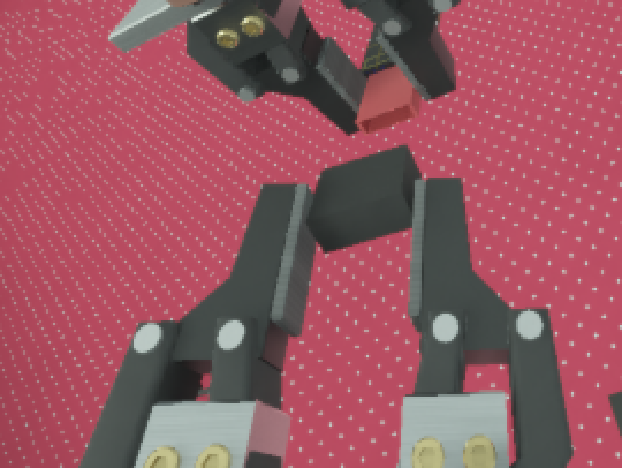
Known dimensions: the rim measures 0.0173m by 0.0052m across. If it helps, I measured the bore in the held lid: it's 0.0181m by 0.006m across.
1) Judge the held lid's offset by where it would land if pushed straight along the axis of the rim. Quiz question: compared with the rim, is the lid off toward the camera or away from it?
Toward it
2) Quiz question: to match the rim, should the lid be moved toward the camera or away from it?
Away from it
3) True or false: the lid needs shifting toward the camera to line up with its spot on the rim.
False
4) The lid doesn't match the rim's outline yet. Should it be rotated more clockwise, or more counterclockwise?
It should be rotated more counterclockwise.
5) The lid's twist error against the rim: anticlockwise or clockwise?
The twist error is clockwise.
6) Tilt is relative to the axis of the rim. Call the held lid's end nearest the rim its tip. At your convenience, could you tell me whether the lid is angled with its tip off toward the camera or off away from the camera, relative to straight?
Away
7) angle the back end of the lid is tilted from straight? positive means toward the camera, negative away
+4.9°
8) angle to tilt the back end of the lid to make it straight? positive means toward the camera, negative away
-4.9°
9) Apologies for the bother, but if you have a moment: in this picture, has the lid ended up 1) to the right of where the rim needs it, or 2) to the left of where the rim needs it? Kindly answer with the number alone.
2
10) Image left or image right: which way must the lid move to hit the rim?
Image right
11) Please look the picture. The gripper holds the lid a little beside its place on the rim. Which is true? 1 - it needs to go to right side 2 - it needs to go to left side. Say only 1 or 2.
1
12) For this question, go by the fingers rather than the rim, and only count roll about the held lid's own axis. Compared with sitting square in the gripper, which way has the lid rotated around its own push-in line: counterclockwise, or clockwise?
It has rotated counterclockwise, by 16.6 degrees.
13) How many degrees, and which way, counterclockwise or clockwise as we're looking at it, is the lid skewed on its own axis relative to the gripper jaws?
16.6 degrees counterclockwise
